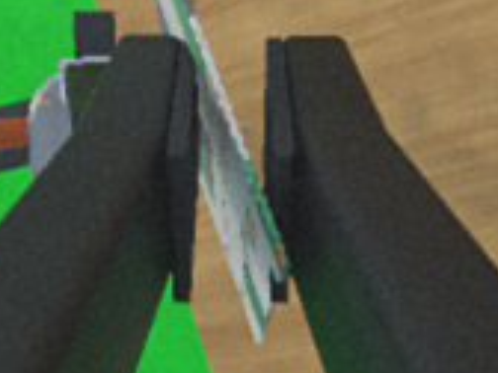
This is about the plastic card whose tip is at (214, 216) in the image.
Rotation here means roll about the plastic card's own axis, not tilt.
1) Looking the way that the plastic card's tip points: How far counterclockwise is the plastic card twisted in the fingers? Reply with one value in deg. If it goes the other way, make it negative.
20
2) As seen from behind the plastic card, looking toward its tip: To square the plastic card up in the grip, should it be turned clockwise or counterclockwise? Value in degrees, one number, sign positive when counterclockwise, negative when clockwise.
-20
